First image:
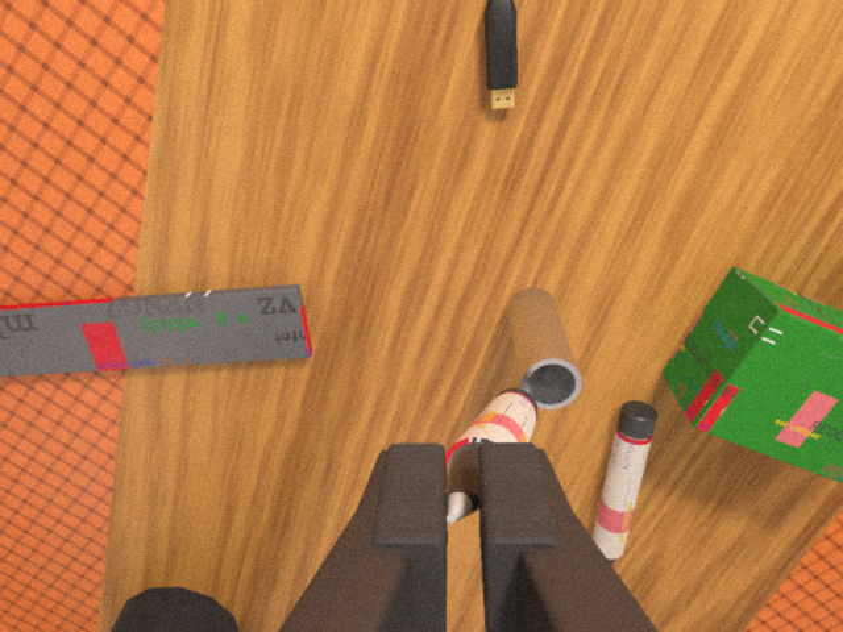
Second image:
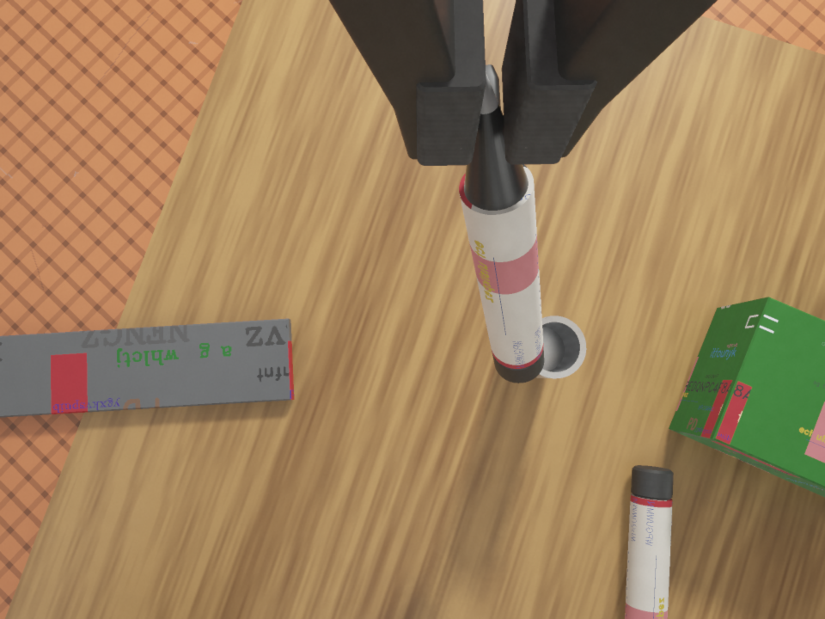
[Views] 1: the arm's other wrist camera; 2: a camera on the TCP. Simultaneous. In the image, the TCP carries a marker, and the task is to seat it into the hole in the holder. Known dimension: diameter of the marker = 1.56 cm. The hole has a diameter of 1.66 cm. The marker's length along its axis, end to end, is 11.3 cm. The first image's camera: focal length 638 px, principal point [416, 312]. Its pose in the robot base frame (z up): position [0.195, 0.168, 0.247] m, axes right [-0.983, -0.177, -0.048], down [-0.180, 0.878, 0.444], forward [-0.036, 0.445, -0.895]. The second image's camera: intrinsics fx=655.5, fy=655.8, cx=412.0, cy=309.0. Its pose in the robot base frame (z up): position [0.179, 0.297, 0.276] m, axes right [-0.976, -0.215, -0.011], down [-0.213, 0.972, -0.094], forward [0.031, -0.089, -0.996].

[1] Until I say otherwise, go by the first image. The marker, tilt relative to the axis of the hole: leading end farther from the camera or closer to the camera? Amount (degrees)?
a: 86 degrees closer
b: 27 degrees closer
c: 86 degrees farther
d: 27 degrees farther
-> d

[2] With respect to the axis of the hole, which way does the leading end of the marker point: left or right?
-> right

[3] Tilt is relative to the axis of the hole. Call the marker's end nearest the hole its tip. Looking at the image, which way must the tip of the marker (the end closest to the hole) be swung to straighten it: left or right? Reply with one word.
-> left

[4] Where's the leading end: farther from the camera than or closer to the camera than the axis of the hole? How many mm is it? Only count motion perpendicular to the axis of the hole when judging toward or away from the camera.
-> farther, 2.2 mm
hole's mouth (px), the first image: [551, 384]
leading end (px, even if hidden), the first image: [515, 410]
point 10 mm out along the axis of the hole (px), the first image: [555, 401]
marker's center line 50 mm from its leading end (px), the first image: [497, 441]
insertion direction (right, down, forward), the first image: [0.05, -0.44, 0.89]
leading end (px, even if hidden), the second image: [519, 361]
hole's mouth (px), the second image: [554, 347]
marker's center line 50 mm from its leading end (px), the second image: [507, 274]
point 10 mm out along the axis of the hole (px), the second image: [561, 345]
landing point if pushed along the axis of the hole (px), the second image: [515, 362]
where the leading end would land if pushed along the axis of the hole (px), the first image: [512, 397]

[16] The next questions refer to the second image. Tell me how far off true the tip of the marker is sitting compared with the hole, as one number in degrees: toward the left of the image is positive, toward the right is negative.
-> -11°

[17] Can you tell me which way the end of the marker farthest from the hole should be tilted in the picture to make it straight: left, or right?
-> Right

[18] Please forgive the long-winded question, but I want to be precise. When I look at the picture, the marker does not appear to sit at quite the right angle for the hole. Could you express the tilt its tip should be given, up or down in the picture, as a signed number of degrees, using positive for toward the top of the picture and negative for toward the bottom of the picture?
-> +25°

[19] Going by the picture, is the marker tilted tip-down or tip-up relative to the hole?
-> tip-down
